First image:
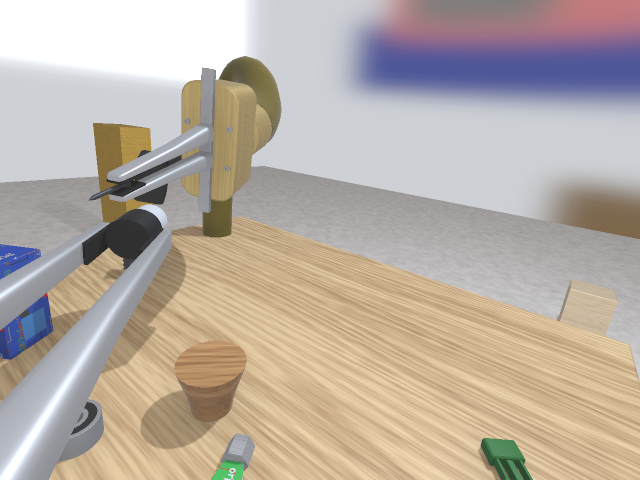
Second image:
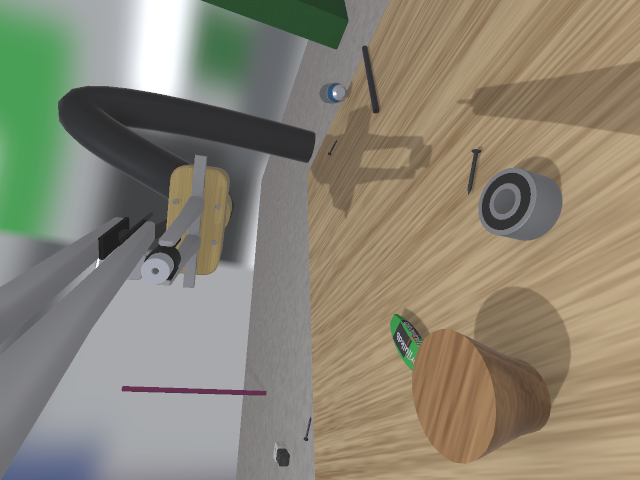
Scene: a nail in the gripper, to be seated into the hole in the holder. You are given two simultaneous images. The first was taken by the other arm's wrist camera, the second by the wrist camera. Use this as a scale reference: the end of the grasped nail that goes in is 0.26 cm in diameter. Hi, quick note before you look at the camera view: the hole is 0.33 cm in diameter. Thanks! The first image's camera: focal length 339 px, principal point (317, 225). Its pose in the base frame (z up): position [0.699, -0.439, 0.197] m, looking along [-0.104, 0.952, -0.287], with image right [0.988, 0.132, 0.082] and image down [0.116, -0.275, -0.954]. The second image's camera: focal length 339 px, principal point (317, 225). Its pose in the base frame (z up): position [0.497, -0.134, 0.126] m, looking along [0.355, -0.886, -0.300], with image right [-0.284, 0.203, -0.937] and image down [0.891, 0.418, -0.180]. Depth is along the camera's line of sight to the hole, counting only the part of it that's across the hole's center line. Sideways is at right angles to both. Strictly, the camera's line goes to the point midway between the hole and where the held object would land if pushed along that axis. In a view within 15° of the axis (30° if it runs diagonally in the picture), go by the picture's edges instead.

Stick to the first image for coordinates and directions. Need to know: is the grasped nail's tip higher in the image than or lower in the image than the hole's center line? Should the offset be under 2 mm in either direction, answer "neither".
Higher
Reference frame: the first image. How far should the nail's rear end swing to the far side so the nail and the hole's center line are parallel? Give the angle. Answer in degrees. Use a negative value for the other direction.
11.5
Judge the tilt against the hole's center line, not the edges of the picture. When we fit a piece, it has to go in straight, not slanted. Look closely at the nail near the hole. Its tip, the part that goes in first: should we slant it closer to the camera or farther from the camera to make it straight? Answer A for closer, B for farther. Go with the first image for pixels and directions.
A
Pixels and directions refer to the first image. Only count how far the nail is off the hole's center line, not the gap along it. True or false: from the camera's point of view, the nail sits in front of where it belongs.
False
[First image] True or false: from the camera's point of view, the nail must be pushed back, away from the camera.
False
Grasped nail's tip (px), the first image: (88, 200)
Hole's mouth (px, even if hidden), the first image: (151, 219)
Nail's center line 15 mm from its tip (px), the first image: (109, 190)
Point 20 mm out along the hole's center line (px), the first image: (165, 206)
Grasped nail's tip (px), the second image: (153, 212)
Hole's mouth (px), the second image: (155, 271)
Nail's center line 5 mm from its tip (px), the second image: (149, 216)
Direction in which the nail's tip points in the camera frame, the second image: [-0.08, -0.36, 0.93]
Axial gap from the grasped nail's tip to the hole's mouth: 14.9 mm
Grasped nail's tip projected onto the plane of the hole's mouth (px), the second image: (160, 207)
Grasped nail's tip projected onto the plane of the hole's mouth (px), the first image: (70, 209)
